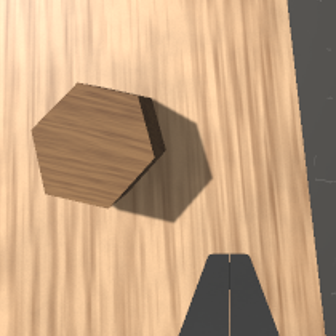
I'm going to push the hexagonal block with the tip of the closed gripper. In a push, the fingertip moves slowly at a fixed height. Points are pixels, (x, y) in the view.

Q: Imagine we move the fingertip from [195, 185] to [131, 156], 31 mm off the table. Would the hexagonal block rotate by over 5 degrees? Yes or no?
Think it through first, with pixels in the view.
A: In the view, it goes mostly left.
The center of mass is at [104, 140]. Projected to the push's height, it's at [98, 142].
The push's line passes through the center of mass.
Pushing left, through the center of mass, slides it with almost no turn.
Answer: No
